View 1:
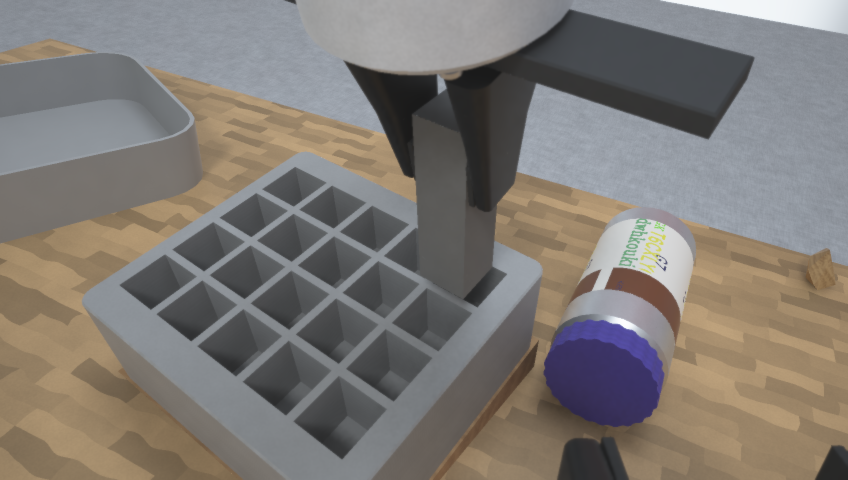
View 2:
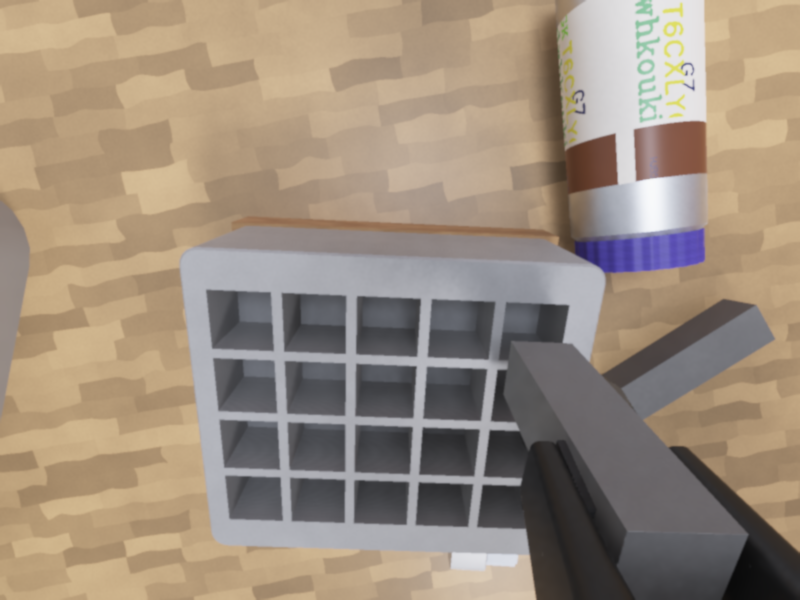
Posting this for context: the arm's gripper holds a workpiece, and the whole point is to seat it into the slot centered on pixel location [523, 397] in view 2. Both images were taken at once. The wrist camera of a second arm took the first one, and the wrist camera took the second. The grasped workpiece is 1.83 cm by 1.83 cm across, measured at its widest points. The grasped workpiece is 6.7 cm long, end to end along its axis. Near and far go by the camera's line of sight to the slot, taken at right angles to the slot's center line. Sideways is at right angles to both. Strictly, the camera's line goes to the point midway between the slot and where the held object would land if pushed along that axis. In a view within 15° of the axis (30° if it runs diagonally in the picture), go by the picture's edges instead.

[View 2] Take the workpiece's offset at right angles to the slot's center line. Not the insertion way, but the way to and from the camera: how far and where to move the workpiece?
13 mm farther from the camera
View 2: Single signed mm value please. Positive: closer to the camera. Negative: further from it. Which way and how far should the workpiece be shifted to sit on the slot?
-13
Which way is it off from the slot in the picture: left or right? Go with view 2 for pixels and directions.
Right
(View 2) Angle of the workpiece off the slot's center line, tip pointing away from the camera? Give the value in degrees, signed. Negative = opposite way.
-1.2
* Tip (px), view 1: [456, 271]
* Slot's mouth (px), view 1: [432, 318]
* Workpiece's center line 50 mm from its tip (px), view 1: [458, 157]
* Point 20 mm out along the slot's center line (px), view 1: [431, 279]
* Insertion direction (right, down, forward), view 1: [0.02, 0.72, 0.69]
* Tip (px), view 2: [536, 369]
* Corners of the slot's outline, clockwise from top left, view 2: [497, 369], [557, 371], [548, 423], [490, 421]
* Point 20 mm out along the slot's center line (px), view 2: [542, 433]
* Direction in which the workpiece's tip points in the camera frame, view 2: [-0.01, -0.33, 0.94]
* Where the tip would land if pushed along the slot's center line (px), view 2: [527, 355]
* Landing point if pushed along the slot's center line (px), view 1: [456, 290]
